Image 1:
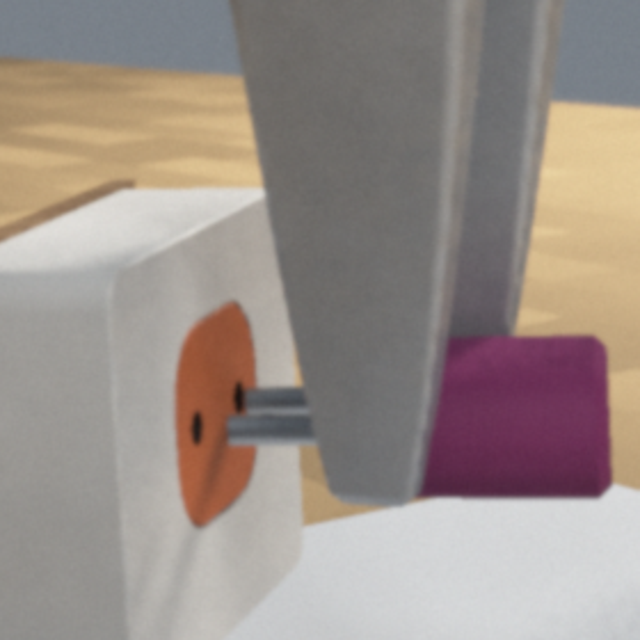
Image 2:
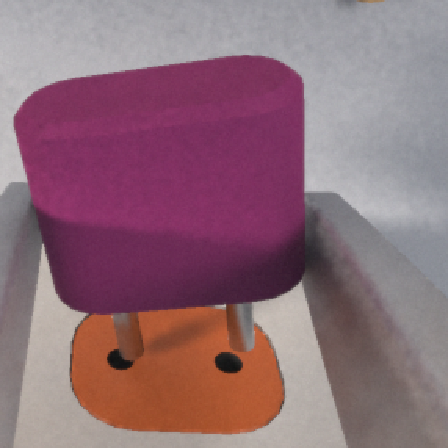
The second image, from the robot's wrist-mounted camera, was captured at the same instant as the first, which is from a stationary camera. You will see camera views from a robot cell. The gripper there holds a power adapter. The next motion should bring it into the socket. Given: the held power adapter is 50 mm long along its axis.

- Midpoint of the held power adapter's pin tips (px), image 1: (235,415)
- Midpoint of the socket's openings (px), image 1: (218,412)
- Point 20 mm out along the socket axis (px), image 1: (356,417)
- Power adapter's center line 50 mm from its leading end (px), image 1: (606,414)
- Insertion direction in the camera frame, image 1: [-0.89, 0.01, 0.46]
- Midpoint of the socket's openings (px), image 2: (174,361)
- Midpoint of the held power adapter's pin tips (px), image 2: (186,349)
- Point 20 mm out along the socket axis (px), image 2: (183,273)
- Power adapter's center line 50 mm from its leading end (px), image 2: (152,90)
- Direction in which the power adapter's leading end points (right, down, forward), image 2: [0.18, 0.85, 0.49]
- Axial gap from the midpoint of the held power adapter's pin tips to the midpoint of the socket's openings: 3.1 mm
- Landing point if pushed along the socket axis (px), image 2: (184,361)
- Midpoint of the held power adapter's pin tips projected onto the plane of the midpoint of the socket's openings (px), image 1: (214,414)

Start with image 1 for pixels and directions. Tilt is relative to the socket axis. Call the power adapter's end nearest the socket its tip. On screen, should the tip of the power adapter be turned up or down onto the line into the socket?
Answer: up

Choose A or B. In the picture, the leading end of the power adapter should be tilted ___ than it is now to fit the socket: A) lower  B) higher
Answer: B

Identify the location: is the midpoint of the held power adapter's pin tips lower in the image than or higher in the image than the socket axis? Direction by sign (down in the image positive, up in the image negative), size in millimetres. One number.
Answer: +0.3

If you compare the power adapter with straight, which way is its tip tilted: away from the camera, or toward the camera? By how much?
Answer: Toward the camera, 10 degrees

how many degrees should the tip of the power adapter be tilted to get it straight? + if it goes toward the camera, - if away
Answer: -10°

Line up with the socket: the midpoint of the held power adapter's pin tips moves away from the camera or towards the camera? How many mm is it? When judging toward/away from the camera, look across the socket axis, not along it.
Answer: Away, 1.8 mm

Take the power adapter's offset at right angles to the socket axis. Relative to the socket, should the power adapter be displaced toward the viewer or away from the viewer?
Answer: Away from the viewer

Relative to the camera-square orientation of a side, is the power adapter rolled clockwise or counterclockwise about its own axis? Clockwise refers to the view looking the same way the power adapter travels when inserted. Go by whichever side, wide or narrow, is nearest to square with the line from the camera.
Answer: Counterclockwise
